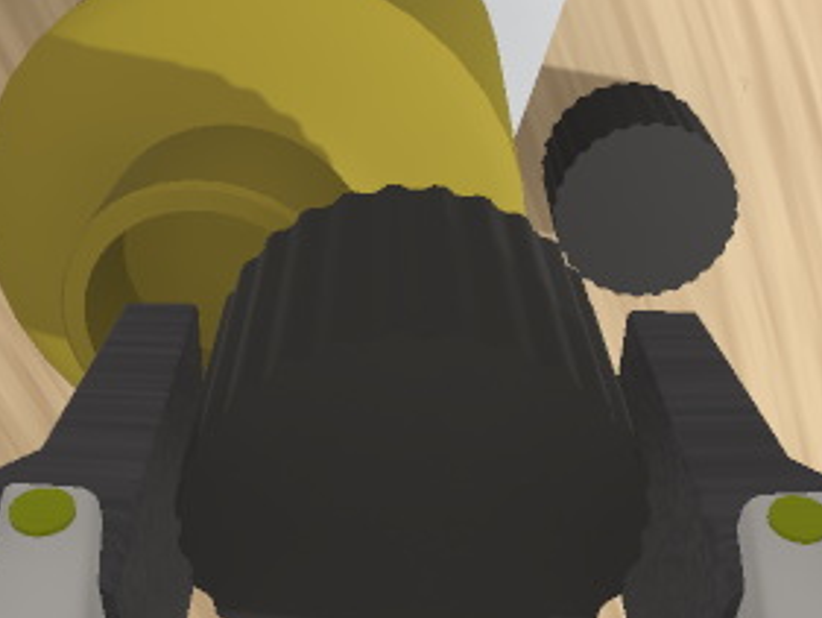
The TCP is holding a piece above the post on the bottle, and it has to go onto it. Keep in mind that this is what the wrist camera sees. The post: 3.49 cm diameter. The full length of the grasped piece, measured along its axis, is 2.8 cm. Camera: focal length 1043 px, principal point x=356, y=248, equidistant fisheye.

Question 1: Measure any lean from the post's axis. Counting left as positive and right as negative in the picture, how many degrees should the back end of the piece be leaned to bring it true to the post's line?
3°

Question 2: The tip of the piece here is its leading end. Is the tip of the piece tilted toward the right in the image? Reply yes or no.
no

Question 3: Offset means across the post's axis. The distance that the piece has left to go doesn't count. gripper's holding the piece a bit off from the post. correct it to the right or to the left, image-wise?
to the left

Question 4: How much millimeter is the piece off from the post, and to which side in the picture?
22.1 mm to the right

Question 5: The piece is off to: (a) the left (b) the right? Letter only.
b
